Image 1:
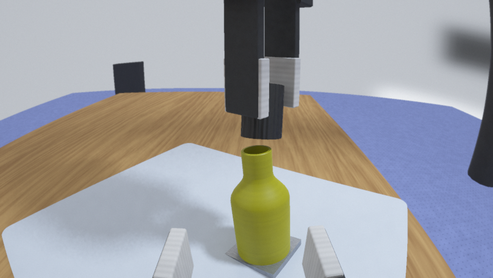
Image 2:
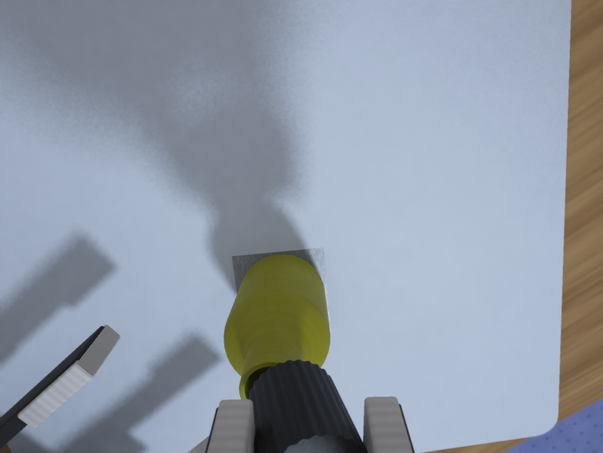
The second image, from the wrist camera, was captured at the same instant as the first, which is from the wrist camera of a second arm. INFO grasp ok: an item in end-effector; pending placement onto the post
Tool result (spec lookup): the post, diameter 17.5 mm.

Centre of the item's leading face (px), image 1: [261, 136]
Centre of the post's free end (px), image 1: [256, 149]
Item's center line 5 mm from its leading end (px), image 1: [261, 128]
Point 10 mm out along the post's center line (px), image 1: [254, 132]
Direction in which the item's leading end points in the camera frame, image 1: [-0.04, 0.99, 0.14]
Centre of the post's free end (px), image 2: [270, 390]
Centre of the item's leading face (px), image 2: [292, 401]
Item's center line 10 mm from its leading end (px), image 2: [299, 425]
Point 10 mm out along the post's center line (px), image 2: [268, 412]
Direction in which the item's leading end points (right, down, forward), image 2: [-0.21, -0.21, 0.95]
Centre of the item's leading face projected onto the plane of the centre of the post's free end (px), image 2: [292, 388]
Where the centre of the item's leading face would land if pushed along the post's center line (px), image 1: [261, 146]

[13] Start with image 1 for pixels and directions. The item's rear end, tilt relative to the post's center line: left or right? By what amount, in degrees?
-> 7 degrees right

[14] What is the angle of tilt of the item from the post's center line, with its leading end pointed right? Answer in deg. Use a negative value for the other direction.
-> -7

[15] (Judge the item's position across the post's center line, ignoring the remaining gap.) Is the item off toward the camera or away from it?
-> away

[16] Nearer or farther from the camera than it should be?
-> farther

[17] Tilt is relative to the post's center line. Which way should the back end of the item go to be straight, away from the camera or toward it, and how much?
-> Toward the camera, 9 degrees.

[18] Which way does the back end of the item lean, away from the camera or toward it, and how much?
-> Away from the camera, 9 degrees.

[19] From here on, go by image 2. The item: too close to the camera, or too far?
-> Too close

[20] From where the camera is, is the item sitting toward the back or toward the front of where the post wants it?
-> front
